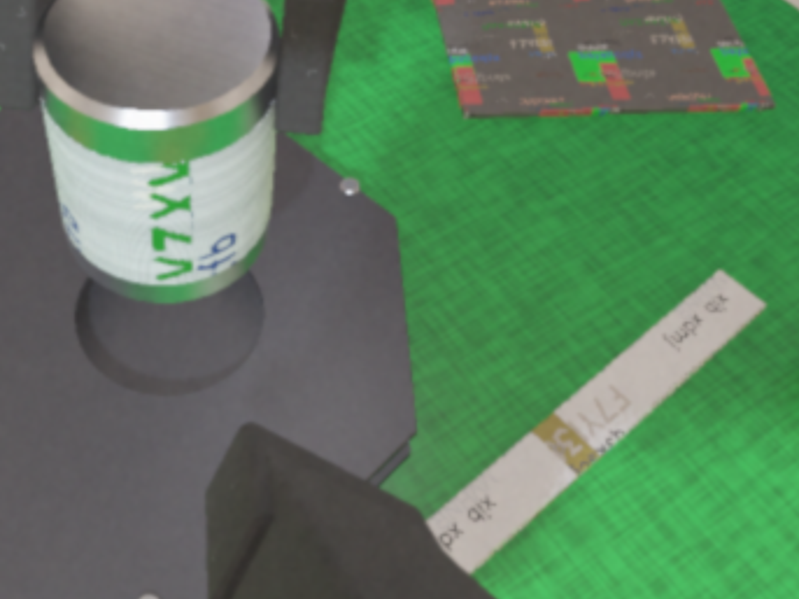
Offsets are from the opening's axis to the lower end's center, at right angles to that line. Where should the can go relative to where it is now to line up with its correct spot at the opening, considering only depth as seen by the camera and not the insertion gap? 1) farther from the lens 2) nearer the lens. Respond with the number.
1
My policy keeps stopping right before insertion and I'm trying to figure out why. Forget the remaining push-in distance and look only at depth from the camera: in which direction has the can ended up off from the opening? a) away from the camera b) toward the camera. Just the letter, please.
b
